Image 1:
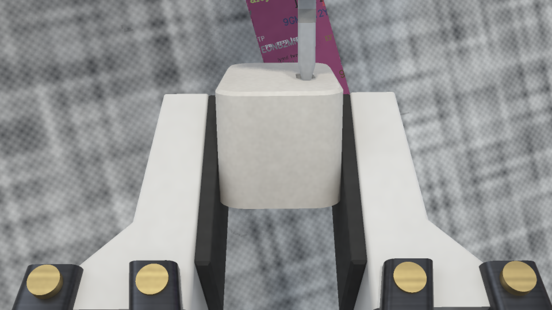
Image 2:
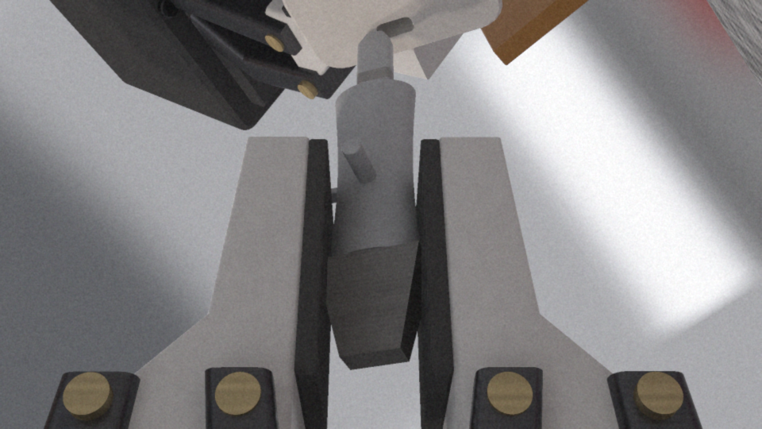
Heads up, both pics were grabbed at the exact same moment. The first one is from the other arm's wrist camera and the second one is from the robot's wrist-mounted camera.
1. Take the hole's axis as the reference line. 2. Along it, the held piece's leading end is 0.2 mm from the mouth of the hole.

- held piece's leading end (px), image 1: [306, 78]
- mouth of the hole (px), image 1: [305, 75]
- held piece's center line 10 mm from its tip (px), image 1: [306, 18]
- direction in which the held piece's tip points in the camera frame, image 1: [0.01, 0.96, 0.30]
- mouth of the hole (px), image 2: [395, 28]
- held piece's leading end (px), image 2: [375, 35]
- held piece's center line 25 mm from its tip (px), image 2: [375, 150]
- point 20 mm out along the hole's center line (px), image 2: [397, 118]
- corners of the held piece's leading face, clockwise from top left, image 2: [365, 34], [382, 29], [385, 36], [368, 41]
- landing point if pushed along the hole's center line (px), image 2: [375, 34]
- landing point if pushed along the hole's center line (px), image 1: [306, 79]
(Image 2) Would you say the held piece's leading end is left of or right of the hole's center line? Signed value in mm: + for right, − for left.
-3.3
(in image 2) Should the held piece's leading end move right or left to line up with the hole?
right
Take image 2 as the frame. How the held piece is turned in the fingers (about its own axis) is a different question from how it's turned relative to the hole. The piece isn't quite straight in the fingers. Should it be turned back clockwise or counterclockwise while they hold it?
It should be turned back clockwise, 18 degrees.
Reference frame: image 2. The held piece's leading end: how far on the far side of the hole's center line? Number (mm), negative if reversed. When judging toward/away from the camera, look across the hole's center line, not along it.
1.3
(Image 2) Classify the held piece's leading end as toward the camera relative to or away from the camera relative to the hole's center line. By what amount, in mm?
1.3 mm away
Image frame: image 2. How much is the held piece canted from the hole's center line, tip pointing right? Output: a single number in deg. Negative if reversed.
0
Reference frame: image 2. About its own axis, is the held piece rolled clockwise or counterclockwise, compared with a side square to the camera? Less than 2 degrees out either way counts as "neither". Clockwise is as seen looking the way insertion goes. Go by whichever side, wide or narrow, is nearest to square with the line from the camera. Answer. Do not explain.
counterclockwise
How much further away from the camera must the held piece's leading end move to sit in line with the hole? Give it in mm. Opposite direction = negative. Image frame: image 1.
3.6
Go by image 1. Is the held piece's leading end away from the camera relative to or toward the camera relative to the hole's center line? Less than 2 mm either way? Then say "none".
toward
